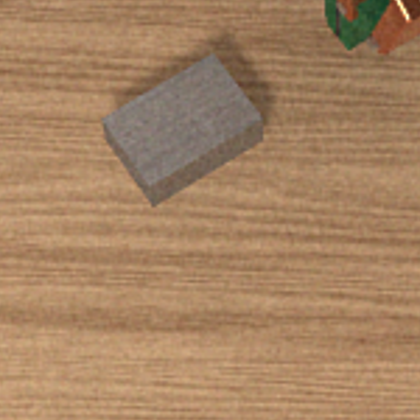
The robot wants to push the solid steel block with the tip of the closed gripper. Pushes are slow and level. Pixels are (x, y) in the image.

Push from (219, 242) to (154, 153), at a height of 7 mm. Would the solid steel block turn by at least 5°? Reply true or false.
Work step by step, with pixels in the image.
In the image, it goes mostly up.
The center of mass is at (183, 129).
The push's line passes left of the center of mass.
Pushing up, left of the center of mass, turns it clockwise.
Answer: true
